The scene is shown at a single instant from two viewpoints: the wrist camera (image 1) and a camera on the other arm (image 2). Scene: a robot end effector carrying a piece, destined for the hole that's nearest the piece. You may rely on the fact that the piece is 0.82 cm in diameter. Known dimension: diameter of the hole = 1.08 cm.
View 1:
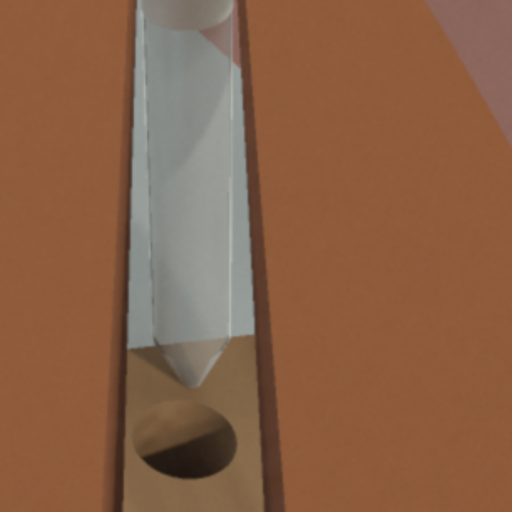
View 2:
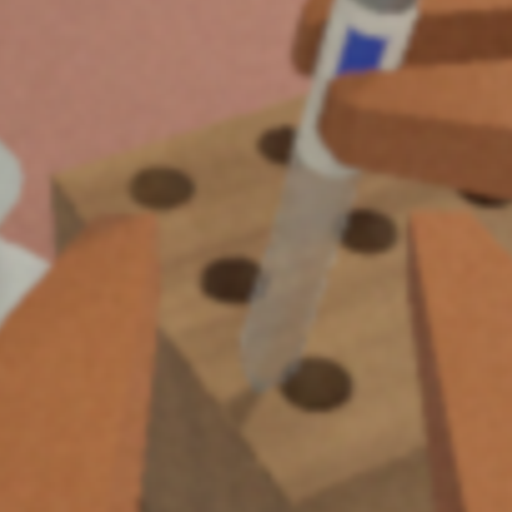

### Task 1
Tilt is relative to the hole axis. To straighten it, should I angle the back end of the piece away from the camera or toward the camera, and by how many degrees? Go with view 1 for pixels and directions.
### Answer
Away from the camera, 7 degrees
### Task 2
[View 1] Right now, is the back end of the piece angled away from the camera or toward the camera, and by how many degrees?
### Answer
Toward the camera, 7 degrees
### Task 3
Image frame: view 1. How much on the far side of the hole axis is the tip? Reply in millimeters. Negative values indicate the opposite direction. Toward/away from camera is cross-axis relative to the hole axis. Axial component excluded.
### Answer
8.0
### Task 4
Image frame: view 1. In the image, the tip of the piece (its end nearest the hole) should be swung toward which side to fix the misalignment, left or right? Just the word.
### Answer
left
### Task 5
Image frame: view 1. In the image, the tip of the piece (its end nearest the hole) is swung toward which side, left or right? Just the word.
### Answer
right
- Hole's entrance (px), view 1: [184, 438]
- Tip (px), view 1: [191, 380]
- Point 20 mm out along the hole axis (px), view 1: [210, 282]
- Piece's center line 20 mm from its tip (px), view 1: [190, 240]
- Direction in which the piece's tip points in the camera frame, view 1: [-0.01, 0.85, 0.53]
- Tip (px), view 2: [259, 387]
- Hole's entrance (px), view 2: [315, 383]
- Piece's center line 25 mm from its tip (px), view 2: [292, 276]
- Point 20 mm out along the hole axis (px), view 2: [326, 284]
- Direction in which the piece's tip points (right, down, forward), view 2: [-0.21, 0.61, 0.76]
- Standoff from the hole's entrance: 0.3 mm
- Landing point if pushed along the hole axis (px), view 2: [259, 388]
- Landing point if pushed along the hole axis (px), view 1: [191, 383]
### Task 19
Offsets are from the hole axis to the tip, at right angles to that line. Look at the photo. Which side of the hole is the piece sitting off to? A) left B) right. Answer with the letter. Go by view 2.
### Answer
A
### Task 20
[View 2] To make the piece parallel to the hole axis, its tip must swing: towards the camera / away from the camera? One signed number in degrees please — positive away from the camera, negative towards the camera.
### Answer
-6
